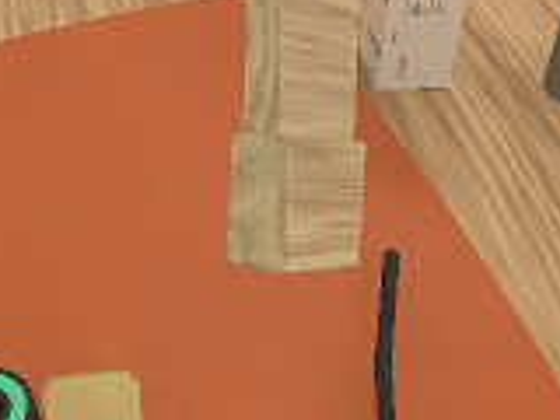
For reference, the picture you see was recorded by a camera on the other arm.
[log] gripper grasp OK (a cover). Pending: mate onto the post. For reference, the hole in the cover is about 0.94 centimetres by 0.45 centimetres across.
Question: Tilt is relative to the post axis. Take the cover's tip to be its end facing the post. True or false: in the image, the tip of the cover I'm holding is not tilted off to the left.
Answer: False
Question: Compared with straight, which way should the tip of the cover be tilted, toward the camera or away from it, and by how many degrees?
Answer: Toward the camera, 4°
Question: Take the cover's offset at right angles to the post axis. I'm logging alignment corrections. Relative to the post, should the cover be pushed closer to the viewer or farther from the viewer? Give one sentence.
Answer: It should be pushed closer to the viewer.
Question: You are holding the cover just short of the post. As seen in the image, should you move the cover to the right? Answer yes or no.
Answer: No
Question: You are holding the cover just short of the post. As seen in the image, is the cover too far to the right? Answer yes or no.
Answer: Yes
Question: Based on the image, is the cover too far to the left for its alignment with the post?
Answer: No
